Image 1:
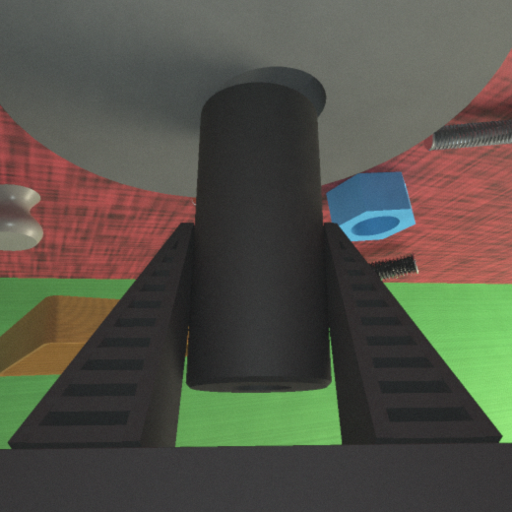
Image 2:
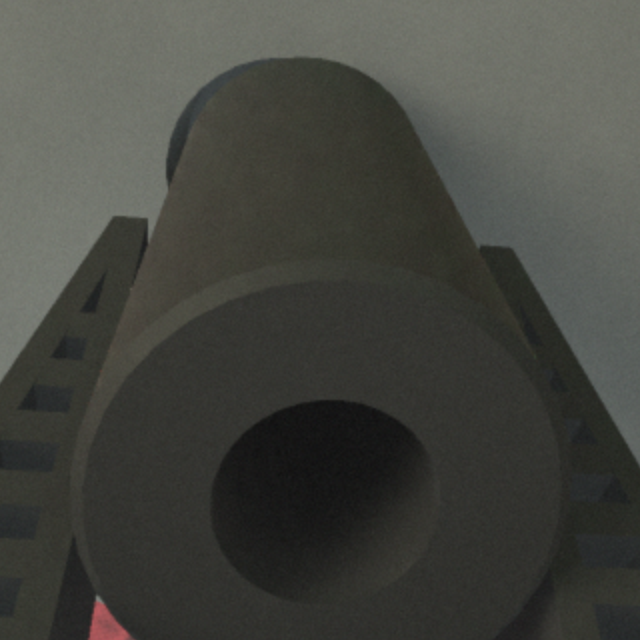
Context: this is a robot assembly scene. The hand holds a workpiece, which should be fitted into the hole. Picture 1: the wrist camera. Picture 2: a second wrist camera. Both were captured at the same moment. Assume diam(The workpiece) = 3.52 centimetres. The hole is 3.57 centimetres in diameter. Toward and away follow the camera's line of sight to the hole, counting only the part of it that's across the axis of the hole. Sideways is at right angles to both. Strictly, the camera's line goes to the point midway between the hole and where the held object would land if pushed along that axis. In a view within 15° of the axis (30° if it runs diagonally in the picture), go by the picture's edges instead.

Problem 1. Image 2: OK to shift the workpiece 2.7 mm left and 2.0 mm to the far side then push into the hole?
Not yet. Tilt the workpiece's rear end 6° left, pivoting on its leading end. Then make that move, and slide it straight in.
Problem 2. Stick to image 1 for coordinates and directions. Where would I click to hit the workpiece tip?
(259, 120)
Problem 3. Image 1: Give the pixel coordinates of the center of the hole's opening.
(268, 107)
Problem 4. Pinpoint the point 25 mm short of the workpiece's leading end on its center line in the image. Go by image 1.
(259, 194)
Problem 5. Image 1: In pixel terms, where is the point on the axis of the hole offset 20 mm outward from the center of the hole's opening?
(276, 164)
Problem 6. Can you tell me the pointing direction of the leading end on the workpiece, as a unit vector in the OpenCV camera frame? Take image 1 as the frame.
[-0.01, -0.93, 0.38]
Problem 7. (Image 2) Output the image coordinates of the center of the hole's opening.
(283, 174)
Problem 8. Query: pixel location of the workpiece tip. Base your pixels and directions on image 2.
(303, 175)
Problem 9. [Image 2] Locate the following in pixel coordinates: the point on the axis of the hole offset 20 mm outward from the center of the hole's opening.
(266, 217)
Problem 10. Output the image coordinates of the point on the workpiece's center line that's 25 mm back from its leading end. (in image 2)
(307, 236)
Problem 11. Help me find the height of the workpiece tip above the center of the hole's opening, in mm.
3.6
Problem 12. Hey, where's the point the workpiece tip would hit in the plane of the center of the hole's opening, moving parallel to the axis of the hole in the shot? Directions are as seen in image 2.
(305, 168)
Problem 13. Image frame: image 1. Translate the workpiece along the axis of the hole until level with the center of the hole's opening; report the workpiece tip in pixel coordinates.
(257, 111)
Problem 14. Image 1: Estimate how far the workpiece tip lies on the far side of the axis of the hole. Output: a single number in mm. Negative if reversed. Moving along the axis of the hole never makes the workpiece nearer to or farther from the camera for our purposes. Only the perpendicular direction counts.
+1.0
